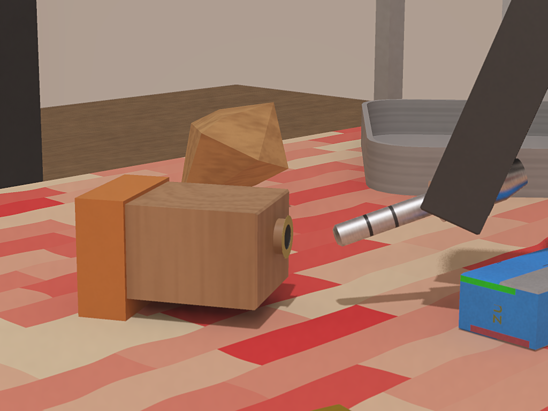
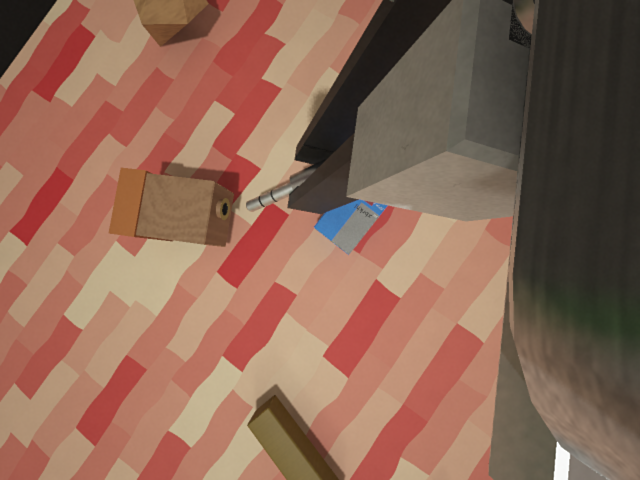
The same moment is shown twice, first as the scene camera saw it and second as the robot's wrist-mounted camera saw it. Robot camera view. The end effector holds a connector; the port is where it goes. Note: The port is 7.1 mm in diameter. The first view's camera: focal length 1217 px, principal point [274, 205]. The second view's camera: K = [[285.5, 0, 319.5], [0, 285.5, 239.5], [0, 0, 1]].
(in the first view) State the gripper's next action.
Tilt the connector's tail end 23.3° toward the bottom of the picture and 19.8° to the near side, pivoting on its tip. Move the connector 1.0 mm toward the bottom of the picture and 2.5 mm to the near side. Then push it straight in.
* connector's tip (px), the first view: [335, 236]
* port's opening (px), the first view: [287, 236]
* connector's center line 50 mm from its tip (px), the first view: [503, 178]
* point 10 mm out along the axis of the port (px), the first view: [322, 239]
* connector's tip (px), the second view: [248, 207]
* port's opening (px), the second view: [225, 209]
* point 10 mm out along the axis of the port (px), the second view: [242, 211]
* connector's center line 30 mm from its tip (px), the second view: [296, 186]
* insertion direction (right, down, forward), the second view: [-0.99, -0.13, 0.10]
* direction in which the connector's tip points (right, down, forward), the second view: [-0.88, 0.30, 0.36]
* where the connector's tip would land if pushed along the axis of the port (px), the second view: [225, 204]
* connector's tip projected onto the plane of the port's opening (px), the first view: [290, 233]

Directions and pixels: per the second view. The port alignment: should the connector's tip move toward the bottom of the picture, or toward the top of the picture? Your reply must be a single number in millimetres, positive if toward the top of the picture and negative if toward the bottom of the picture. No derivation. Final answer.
-2.7
